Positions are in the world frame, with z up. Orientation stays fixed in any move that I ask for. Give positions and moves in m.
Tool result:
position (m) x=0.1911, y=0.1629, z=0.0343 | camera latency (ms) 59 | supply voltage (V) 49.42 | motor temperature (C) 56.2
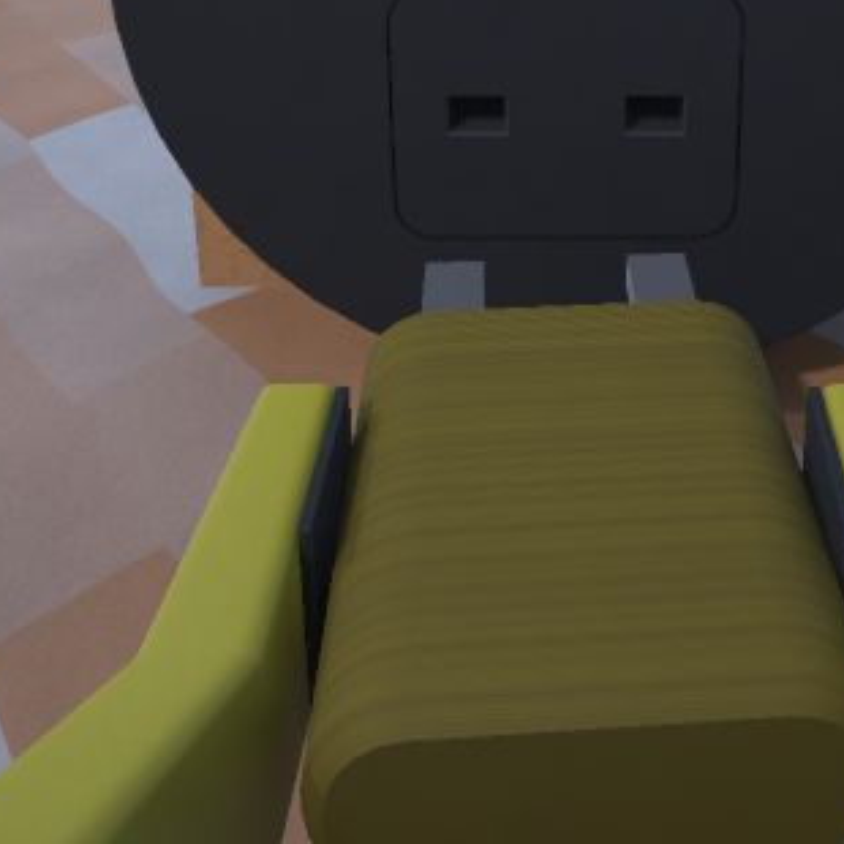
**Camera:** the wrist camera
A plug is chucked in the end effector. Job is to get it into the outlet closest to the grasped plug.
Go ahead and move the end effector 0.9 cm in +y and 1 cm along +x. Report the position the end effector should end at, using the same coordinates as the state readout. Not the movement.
x=0.2011, y=0.1719, z=0.0343

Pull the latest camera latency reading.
59 ms
